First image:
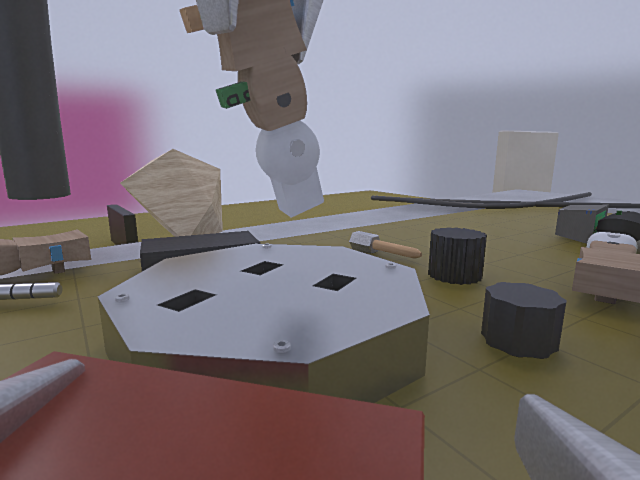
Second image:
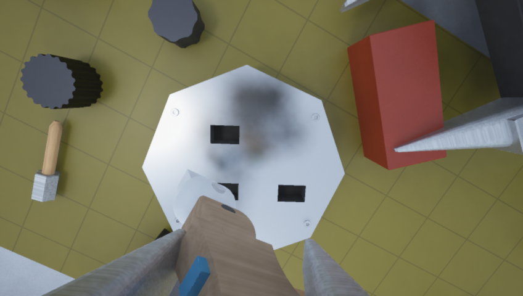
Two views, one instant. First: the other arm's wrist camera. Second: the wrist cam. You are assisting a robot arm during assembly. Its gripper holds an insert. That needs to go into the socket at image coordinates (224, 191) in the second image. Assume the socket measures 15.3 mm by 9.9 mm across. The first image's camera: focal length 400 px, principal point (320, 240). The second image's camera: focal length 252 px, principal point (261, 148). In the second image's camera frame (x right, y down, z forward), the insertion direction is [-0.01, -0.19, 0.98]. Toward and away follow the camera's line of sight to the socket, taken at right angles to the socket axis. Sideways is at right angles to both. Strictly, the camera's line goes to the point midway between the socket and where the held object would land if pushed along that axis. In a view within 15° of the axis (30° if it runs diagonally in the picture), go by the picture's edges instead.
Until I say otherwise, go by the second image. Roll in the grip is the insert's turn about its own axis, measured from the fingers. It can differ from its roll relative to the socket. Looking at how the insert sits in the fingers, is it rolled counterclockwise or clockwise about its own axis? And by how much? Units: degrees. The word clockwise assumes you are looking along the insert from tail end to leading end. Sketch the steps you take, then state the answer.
Across its leading end, its midline runs from (192, 192) to (201, 175)
Square in the fingers, that would run from (197, 193) to (196, 174)
So it's rolled about 31° clockwise
So: Clockwise, 31°

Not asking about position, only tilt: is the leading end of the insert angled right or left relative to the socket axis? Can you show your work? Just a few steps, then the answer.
Leading end at (197, 184)
50 mm back along its center line: (223, 248)
If it were straight, that would be at (150, 250)
The difference has a component of 64.5 px right
At about 3.82 px/mm, that's 64.5 / 3.82 = 16.9 mm
Its tail end leans asin(16.9 / 50) = 20° that way, so its leading end points left
So: Left

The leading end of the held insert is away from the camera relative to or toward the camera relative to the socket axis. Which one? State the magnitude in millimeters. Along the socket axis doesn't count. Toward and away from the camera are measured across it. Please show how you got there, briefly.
The second image: leading end at (197, 184), socket at (224, 191)
The first image: leading end at (301, 206), socket at (262, 267)
Let g be the gap along the axis, d the offset away from the second image's camera, and s the offset to the right in the second image
s ≈ -13.7 mm
In the second image it looks 0.8 mm out along the axis: 0.38 g + 0.92 d + 0.12 s = 0.8
In the first image it looks 22.4 mm out along the axis: 0.95 g + 0.27 d - 0.13 s = 22.4
Solving: g = 23.7 mm, d = -7.1 mm
So: Toward, 7.1 mm

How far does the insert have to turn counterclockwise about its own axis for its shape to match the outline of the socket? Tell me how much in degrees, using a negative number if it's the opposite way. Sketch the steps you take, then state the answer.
Across its leading end, its midline runs from (192, 192) to (201, 175)
Matched to the socket, that would run from (197, 193) to (196, 174)
So it's rolled about 30° clockwise
So: 30

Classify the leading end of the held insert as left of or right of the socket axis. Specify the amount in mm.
Left, 13.7 mm

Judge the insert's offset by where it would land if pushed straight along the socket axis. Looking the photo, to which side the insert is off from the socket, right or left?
Left

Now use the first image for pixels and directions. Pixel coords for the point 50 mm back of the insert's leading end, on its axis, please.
(265, 66)

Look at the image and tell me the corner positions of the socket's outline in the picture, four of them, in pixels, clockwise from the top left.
(239, 271), (264, 260), (284, 264), (260, 275)

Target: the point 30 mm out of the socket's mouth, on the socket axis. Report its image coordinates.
(259, 190)

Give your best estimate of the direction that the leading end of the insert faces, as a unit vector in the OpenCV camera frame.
[0.20, 0.83, 0.51]

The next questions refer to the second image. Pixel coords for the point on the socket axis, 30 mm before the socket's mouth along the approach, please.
(215, 216)

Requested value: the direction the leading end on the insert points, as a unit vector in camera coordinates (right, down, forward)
[-0.37, -0.22, 0.90]

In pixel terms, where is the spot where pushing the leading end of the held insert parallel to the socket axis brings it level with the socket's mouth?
(207, 169)

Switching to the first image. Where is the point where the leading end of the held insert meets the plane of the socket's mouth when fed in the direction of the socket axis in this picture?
(302, 266)

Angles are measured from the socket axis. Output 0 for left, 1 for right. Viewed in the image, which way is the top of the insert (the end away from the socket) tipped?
0
